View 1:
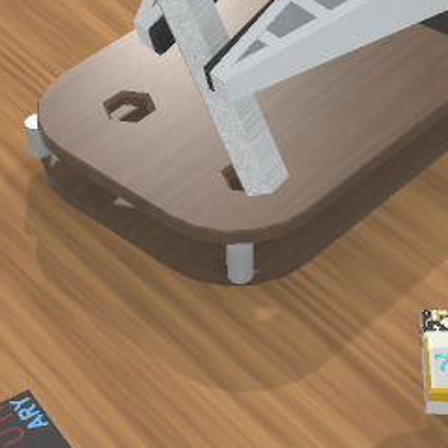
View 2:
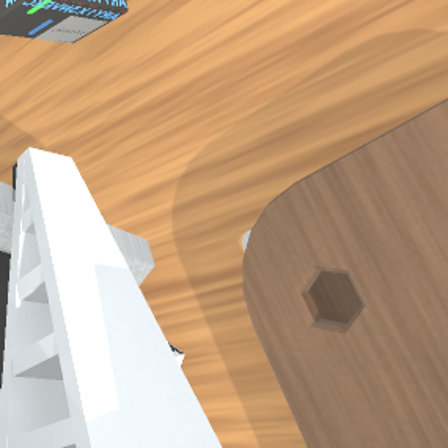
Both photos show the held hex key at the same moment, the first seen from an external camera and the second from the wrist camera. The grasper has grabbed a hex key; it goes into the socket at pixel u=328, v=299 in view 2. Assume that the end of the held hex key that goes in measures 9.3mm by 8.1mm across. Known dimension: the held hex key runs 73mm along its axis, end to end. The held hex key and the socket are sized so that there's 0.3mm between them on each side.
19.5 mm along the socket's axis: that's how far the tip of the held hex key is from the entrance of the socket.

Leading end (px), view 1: [265, 181]
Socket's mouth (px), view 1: [249, 174]
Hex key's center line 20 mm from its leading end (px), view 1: [226, 94]
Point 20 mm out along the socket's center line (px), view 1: [249, 94]
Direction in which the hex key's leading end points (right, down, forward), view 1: [0.37, 0.75, 0.55]
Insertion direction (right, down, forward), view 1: [0.04, 0.77, 0.64]
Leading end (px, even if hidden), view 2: [132, 262]
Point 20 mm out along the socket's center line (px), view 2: [261, 320]
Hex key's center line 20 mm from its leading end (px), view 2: [65, 239]
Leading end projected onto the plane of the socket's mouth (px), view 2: [200, 250]
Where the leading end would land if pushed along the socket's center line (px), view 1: [265, 261]

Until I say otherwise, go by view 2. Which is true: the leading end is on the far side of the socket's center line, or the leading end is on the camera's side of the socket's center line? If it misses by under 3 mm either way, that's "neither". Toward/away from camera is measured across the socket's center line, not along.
Far side

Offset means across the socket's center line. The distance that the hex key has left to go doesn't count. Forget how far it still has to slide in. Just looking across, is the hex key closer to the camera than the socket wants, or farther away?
farther away

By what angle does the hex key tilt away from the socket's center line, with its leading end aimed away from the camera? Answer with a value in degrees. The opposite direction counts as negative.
+15

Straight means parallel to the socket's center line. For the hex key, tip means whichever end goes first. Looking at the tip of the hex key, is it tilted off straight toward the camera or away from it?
Away

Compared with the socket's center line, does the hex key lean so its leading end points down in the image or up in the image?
Down

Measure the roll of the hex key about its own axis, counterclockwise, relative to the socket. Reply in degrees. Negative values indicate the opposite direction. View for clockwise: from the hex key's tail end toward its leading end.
0

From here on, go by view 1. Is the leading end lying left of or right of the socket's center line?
Right

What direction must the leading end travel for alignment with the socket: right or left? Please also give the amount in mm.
3 mm left
